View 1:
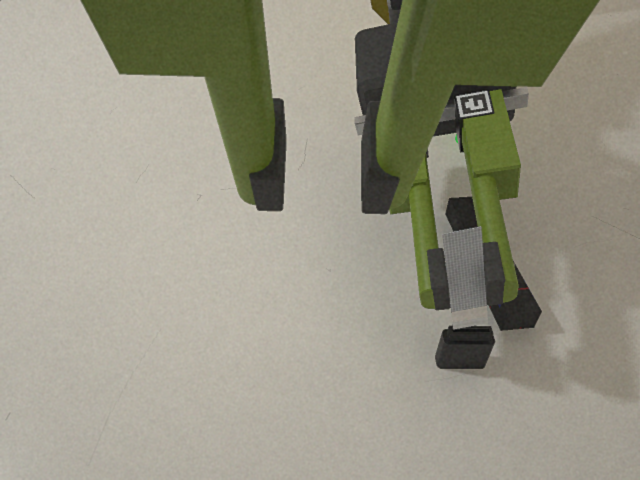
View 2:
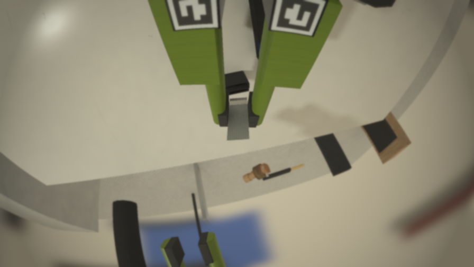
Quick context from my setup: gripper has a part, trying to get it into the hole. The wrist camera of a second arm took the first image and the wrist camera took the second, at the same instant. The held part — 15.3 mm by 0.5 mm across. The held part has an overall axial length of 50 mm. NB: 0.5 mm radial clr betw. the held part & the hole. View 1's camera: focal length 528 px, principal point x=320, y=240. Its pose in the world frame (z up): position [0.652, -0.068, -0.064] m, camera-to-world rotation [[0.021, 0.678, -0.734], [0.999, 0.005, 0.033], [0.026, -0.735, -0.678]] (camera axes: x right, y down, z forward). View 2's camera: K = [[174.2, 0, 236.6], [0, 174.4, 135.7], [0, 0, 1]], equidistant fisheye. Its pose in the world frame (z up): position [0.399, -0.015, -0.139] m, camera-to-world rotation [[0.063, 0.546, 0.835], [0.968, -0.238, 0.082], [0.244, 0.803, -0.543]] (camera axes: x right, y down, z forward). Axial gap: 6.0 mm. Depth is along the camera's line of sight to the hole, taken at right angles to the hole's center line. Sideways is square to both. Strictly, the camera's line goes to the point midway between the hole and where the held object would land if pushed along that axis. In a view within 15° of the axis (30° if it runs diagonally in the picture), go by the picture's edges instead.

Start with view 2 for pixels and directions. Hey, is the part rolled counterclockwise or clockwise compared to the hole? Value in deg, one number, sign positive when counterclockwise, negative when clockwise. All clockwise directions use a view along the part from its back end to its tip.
1
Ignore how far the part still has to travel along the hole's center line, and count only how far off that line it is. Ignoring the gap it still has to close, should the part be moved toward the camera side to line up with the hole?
Yes
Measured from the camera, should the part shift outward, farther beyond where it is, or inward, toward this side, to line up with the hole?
Inward
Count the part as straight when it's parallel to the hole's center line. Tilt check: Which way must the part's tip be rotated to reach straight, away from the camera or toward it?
The tip must be rotated 14° toward the camera.
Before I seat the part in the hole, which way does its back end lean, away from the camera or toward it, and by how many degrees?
Toward the camera, by 14 degrees.
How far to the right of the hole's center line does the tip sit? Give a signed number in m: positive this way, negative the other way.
-0.0025
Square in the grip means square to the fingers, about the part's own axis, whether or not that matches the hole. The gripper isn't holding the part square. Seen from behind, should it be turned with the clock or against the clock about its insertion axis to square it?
It should be turned with the clock.
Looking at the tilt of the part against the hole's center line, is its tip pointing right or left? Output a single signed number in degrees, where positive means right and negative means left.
11
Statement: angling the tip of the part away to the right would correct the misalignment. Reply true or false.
false
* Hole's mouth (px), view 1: x=470, y=330
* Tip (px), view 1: x=470, y=325
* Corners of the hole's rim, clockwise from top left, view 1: x=452, y=328, x=488, y=328, x=489, y=331, x=453, y=331
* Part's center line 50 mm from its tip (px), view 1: x=461, y=231
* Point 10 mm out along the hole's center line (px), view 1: x=475, y=315
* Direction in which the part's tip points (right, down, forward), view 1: [0.22, 0.83, 0.51]
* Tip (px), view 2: x=238, y=98
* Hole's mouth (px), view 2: x=238, y=91
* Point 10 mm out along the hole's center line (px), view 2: x=241, y=98
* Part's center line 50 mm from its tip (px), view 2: x=238, y=139
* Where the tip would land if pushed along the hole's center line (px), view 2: x=236, y=93
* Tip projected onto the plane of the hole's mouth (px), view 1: x=467, y=334
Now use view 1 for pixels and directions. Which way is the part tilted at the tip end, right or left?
Right
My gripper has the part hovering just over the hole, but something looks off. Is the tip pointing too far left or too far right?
Too far right.
